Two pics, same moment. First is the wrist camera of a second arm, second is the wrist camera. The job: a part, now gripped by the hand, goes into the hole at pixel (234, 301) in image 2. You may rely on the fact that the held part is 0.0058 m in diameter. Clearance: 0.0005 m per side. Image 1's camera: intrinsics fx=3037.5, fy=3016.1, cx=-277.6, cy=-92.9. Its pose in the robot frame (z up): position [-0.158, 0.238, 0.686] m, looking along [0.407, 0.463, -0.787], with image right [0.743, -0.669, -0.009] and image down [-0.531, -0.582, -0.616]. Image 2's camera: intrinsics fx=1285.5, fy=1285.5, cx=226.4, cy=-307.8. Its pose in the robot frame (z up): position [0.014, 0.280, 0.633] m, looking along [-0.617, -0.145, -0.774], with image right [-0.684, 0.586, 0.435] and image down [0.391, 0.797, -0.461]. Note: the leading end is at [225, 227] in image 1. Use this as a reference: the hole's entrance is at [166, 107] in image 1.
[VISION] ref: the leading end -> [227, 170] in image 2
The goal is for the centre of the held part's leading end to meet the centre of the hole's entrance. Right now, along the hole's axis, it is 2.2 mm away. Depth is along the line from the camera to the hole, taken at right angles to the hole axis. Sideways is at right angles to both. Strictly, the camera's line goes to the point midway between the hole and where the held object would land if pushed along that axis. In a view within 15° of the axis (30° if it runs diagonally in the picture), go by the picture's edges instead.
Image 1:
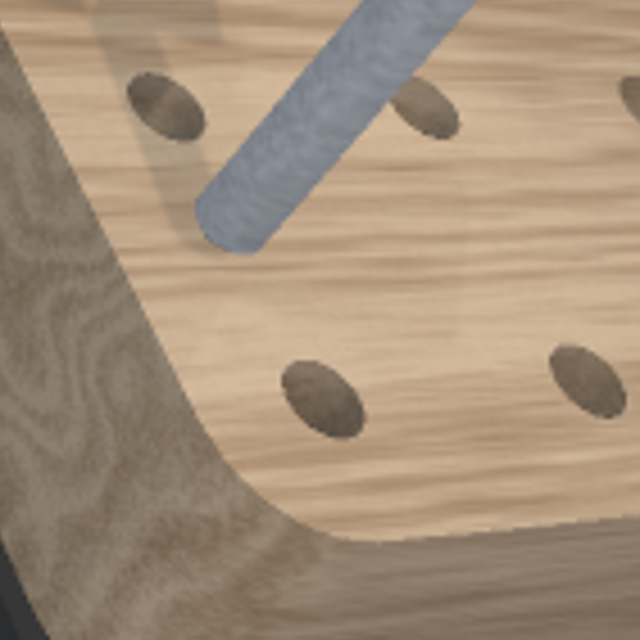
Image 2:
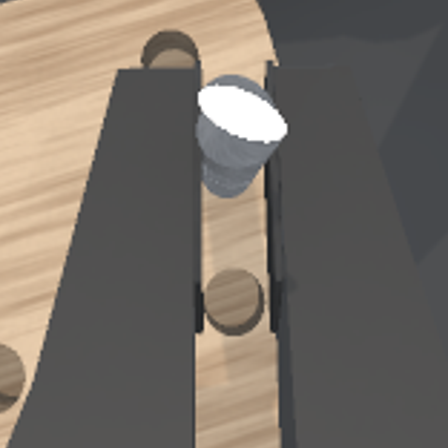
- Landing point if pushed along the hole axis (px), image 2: [226, 171]
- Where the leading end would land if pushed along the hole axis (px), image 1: [209, 245]
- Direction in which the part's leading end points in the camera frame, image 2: [-0.01, 0.39, 0.92]
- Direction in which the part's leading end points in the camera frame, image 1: [-0.41, 0.67, 0.62]
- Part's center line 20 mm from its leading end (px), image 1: [374, 52]
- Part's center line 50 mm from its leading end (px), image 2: [235, 137]
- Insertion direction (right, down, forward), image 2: [-0.01, 0.39, 0.92]
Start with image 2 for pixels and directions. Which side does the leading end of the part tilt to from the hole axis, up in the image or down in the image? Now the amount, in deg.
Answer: 0 degrees
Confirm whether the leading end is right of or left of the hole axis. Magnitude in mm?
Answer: Left, 0.8 mm
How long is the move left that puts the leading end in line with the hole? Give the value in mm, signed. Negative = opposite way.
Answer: -0.8
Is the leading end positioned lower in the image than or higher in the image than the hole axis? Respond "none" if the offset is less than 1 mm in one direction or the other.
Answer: Higher
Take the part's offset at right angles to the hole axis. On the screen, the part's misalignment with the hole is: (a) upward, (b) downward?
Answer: (a) upward
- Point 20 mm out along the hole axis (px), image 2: [238, 311]
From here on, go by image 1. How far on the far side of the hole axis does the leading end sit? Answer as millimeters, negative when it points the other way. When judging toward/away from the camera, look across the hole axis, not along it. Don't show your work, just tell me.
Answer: -10.0
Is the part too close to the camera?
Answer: Yes.
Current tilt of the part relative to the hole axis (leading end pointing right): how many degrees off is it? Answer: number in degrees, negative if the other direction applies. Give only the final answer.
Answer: 0
